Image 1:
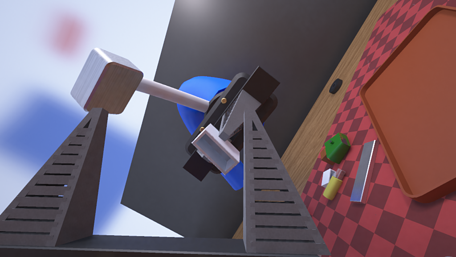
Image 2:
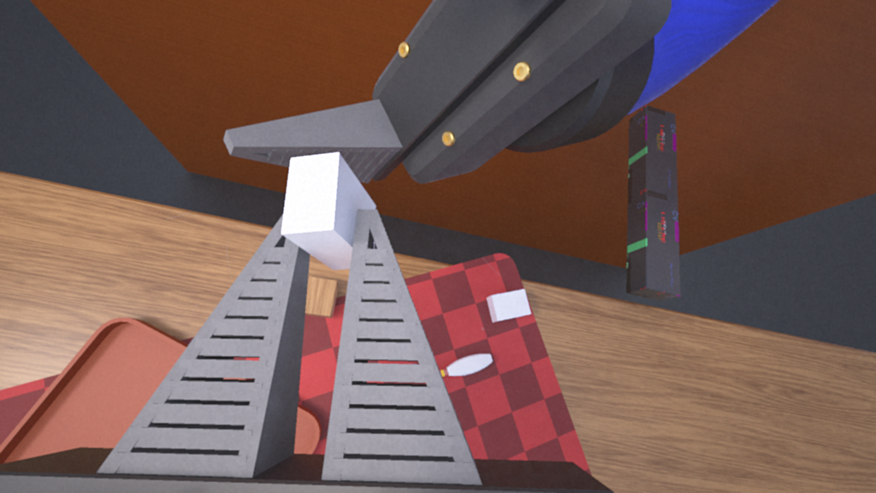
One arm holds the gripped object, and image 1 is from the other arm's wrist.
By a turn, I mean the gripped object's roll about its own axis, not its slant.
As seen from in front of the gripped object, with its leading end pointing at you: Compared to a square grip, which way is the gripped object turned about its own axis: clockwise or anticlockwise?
clockwise
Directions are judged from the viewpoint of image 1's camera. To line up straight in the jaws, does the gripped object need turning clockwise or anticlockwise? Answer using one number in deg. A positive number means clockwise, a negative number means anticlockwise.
-8
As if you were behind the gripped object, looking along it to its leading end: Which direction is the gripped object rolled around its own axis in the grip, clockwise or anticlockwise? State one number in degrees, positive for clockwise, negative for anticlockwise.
-8
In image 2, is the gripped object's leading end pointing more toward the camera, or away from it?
away
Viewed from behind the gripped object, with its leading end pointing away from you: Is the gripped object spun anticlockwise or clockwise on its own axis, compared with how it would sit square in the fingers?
anticlockwise
